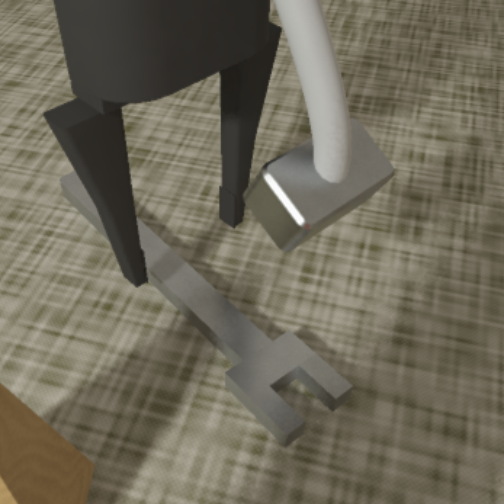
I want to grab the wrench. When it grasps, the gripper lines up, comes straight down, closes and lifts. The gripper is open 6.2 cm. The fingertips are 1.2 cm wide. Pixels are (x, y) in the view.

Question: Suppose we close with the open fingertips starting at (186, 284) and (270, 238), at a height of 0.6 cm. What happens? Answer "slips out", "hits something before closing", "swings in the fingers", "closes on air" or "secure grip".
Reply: hits something before closing
